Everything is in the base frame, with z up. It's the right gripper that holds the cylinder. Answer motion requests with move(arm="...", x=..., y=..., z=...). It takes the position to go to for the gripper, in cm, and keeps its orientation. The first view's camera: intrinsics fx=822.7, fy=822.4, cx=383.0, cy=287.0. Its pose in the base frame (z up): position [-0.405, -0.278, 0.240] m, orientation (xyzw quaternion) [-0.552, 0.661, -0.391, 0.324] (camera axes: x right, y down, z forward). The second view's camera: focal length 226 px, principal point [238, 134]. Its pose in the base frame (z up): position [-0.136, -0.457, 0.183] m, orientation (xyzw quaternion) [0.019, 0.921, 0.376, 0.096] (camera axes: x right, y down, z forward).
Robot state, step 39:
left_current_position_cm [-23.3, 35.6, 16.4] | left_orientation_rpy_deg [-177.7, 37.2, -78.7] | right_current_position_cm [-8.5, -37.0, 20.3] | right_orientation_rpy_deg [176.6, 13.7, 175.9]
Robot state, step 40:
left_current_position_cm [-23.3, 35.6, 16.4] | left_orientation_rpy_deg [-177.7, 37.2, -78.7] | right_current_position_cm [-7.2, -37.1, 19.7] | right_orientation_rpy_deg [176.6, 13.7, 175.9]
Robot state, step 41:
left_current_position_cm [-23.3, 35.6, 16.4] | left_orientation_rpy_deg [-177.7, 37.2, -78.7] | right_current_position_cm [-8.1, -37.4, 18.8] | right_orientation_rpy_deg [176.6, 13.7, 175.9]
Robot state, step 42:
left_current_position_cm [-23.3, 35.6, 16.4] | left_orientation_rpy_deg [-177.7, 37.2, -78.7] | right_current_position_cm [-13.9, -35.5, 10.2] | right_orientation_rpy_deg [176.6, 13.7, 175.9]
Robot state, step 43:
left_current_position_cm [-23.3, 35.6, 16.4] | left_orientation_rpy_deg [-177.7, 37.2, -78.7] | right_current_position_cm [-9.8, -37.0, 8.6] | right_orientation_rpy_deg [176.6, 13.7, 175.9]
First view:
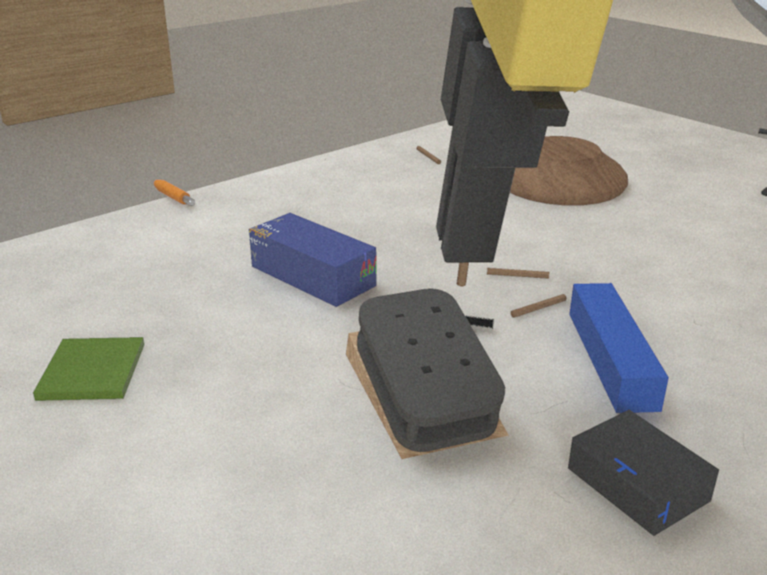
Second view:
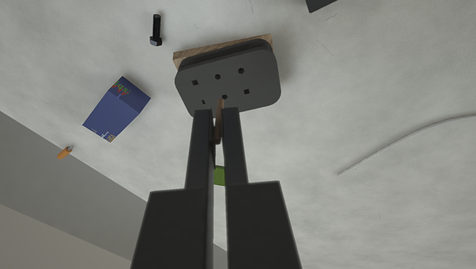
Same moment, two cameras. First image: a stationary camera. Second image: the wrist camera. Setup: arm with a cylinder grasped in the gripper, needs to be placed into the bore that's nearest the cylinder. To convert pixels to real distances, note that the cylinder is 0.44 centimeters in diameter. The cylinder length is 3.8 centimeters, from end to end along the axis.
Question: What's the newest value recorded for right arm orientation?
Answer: [176.6, 13.7, 175.9]

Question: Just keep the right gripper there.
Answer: move(arm="right", x=-9.8, y=-37.0, z=8.6)

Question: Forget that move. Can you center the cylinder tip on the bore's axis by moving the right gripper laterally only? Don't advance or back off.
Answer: move(arm="right", x=-9.5, y=-37.0, z=8.7)
